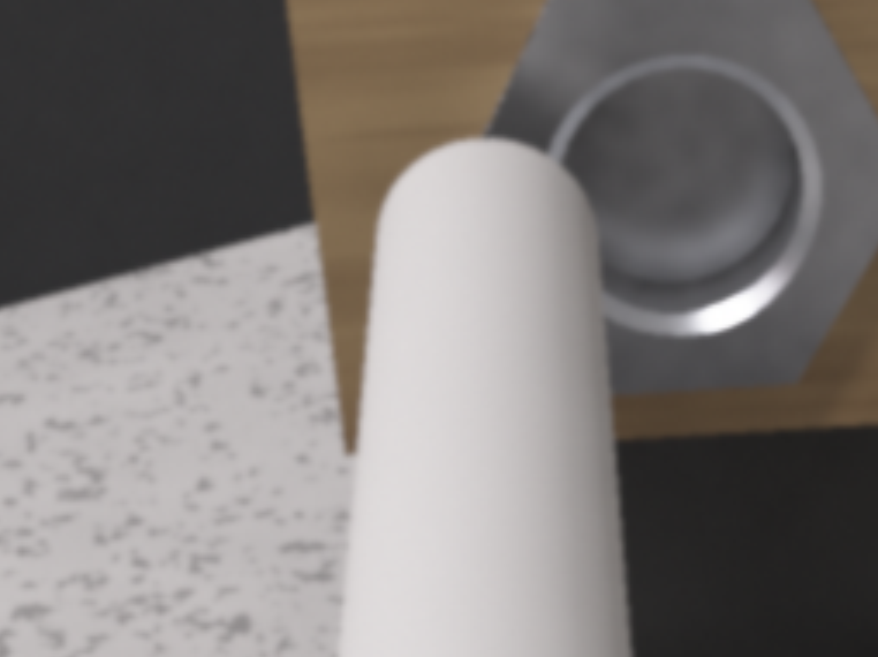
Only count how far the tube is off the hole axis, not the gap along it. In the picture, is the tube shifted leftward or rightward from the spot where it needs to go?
It's shifted leftward.

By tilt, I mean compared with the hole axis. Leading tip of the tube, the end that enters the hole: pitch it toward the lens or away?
Away

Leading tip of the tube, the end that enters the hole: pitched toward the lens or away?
Toward the lens

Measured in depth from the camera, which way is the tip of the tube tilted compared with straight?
Toward the camera
